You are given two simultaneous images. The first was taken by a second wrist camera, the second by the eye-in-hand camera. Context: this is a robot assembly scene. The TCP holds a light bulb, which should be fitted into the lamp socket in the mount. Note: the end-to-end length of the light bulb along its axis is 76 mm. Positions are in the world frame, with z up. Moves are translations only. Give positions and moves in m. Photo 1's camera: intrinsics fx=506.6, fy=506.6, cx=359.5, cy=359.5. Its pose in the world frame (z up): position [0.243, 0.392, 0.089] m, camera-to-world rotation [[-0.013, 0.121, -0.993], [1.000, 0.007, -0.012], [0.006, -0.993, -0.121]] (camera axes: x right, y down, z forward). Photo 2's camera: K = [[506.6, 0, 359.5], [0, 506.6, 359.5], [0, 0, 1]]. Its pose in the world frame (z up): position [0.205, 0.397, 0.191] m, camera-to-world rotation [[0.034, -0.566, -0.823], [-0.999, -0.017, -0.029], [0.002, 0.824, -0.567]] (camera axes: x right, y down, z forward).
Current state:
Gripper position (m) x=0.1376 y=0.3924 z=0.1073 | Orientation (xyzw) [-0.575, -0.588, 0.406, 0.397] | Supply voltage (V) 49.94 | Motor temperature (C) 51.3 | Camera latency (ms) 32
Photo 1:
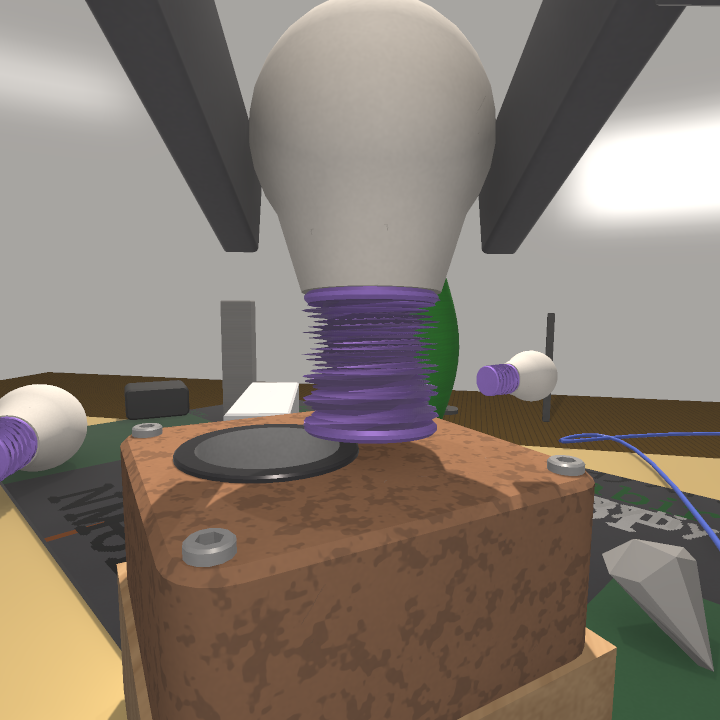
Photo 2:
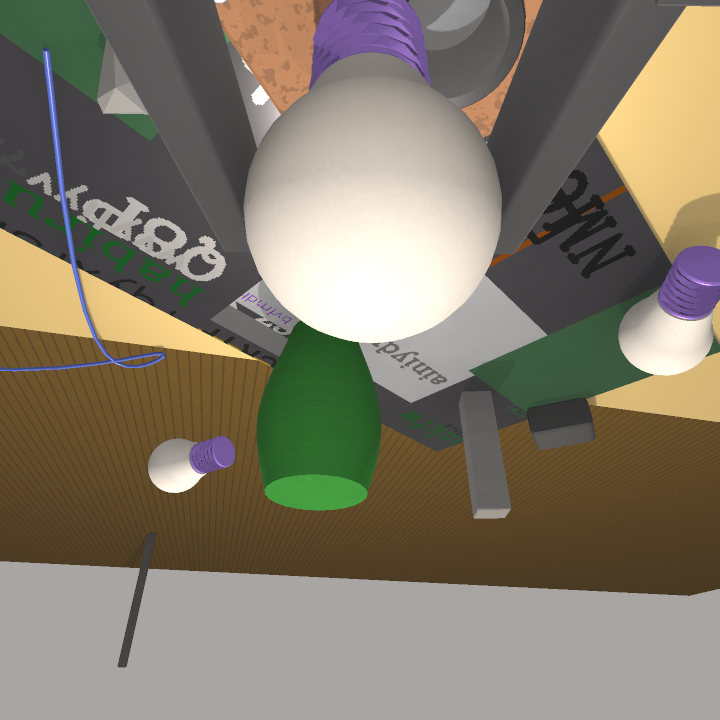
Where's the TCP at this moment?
x=0.1376 y=0.3924 z=0.1073

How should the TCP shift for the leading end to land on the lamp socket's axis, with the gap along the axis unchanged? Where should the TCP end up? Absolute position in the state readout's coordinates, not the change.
x=0.1378 y=0.3731 z=0.1073
